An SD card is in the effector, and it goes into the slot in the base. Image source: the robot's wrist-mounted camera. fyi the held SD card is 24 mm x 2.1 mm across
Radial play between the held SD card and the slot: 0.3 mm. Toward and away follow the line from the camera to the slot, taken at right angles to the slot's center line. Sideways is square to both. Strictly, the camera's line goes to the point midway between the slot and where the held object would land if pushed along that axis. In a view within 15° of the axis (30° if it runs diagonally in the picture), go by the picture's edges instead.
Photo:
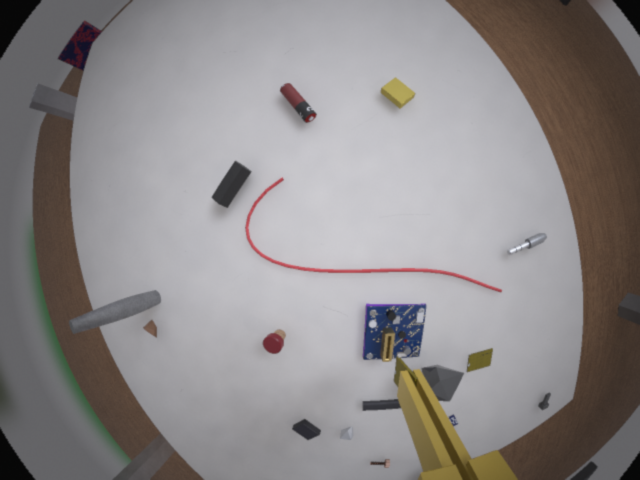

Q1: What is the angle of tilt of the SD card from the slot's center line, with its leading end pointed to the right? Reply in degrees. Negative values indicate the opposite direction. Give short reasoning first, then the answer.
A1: Leading end at x=396, y=368
10 mm back along its center line: x=401, y=375
If it were straight, that would be at x=398, y=376
The difference has a component of 2.3 px to the right
At about 1.35 px/mm, that's 2.3 / 1.35 = 1.7 mm
Its rear end leans asin(1.7 / 10) = 10° that way, so its leading end points to the left
So: -10
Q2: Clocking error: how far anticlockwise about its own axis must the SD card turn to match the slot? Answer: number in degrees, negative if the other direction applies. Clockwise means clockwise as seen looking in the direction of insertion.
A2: -1
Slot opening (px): x=388, y=348
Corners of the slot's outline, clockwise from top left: x=388, y=336, x=391, y=336, x=388, y=359, x=386, y=359
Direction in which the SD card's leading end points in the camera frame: [-0.14, -0.05, 0.99]
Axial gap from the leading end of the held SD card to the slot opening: 36.5 mm
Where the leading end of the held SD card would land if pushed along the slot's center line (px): x=387, y=347
